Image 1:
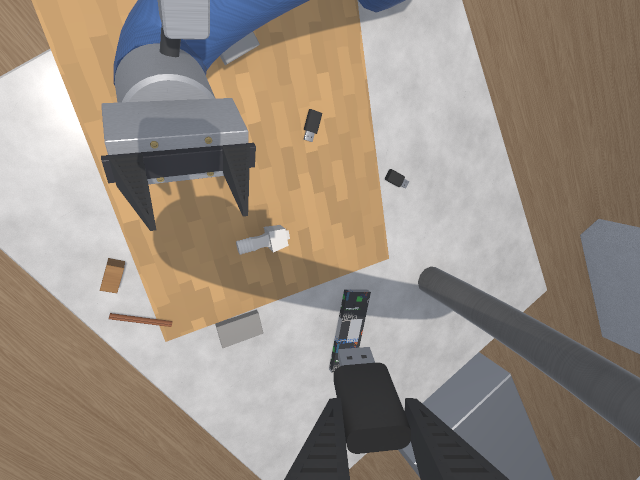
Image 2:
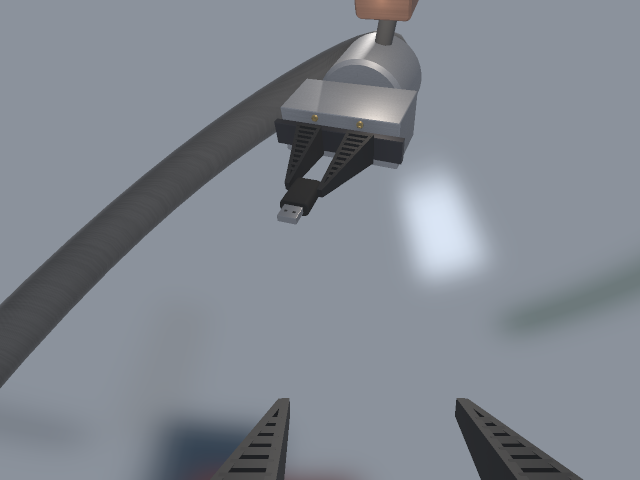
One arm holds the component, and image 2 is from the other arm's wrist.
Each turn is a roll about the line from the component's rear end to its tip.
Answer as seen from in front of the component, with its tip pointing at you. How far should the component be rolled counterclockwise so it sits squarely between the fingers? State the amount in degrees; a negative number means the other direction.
1.4

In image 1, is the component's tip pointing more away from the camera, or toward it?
Away
